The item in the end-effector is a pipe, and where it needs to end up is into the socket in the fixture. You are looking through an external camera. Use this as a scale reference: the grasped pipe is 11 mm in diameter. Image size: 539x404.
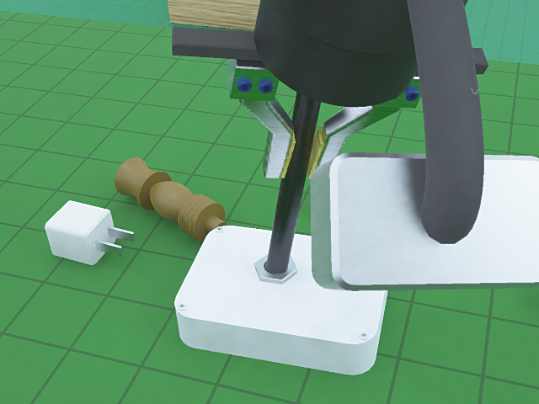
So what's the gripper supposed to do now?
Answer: Swing the pipe's top 10 degrees to the left, pivoting on its bottom. Move the pipe 0.5 mm to the left and 2.8 mm further from the camera. Then guide it straight in.
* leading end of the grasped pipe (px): (276, 266)
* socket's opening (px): (275, 265)
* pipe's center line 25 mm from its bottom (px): (284, 227)
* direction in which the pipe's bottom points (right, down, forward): [-0.14, 0.80, 0.58]
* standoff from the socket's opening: 2.0 mm
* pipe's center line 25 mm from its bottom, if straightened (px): (275, 227)
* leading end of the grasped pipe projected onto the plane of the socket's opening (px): (277, 269)
